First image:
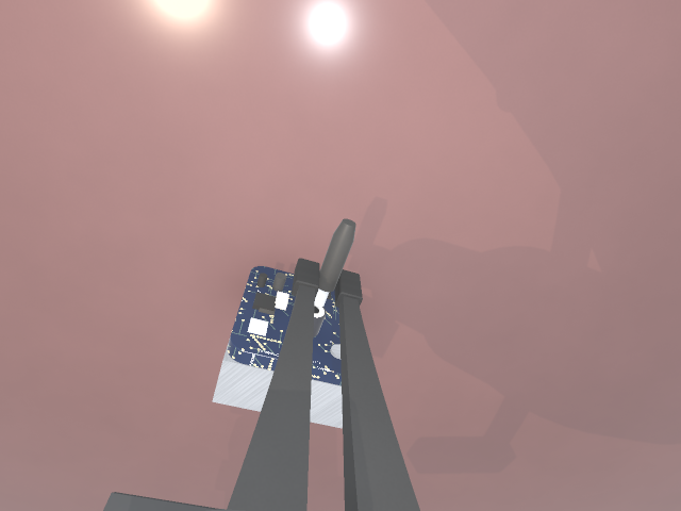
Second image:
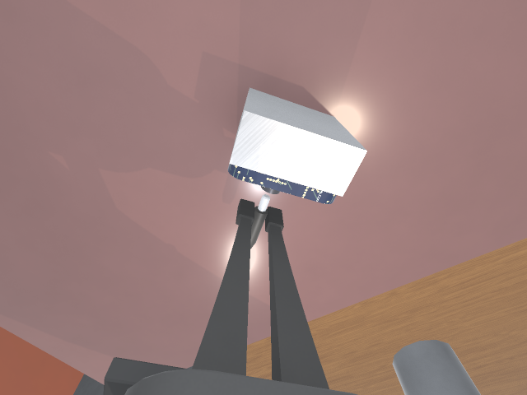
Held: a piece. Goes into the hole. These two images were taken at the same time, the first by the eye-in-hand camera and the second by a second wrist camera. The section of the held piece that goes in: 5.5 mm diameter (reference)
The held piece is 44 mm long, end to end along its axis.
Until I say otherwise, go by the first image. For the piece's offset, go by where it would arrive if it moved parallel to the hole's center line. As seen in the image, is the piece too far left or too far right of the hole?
Too far right
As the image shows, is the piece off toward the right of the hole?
Yes
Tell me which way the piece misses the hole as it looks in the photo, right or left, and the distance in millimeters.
Right, 1 millimeter
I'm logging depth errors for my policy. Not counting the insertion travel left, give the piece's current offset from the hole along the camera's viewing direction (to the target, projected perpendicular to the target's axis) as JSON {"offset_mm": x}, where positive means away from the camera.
{"offset_mm": -2}
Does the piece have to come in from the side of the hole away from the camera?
No
